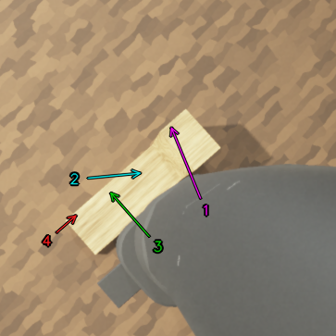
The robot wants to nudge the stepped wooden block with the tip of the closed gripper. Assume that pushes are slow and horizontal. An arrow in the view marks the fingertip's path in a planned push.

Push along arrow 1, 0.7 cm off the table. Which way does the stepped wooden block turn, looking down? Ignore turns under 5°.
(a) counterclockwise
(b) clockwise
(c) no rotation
a
